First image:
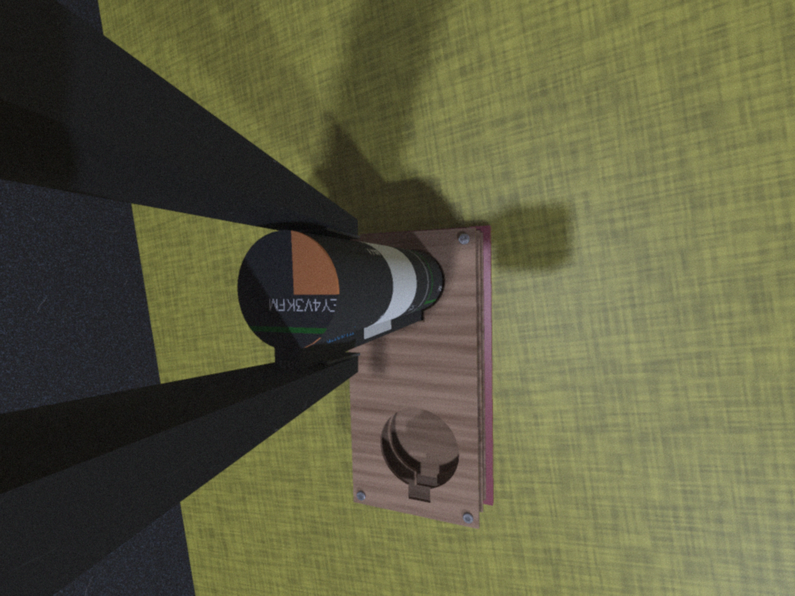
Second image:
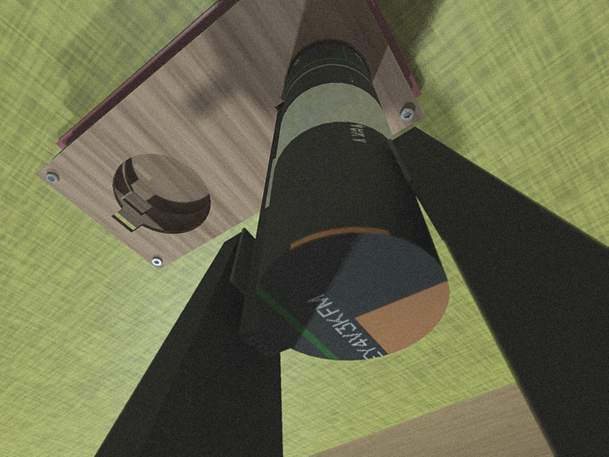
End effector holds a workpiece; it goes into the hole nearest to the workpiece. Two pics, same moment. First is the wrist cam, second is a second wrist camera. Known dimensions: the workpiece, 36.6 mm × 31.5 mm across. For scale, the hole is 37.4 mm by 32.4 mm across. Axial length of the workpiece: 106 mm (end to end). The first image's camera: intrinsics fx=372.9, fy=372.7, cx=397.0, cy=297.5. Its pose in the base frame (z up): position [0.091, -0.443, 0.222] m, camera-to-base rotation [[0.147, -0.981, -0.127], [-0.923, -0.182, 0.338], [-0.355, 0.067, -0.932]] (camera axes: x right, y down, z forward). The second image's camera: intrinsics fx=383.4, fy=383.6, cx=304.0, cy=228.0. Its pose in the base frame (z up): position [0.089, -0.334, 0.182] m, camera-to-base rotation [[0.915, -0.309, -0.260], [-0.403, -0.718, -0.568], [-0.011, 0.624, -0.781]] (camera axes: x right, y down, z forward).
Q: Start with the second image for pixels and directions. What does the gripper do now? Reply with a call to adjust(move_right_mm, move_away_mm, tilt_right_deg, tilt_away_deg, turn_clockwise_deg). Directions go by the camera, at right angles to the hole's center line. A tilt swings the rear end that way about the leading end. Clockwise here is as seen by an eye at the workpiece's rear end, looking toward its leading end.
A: adjust(-0.2, -0.1, 0, 0, 0)

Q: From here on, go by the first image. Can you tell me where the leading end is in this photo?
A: (412, 280)

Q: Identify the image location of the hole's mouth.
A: (414, 280)

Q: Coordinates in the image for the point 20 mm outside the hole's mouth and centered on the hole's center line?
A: (401, 281)

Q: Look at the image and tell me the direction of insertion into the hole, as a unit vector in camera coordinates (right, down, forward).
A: [0.35, -0.07, 0.93]

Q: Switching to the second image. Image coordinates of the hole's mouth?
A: (327, 85)

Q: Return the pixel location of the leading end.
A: (328, 88)

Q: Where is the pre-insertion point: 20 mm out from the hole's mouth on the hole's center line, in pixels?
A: (329, 105)

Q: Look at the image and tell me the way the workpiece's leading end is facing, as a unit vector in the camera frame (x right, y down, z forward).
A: [0.01, -0.62, 0.78]

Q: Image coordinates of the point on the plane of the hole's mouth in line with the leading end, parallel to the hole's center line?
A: (327, 86)

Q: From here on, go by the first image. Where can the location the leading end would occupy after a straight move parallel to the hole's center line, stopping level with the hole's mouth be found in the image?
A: (414, 280)

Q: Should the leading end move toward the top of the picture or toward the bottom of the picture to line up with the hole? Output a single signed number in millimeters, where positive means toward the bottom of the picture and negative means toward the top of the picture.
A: 0.1
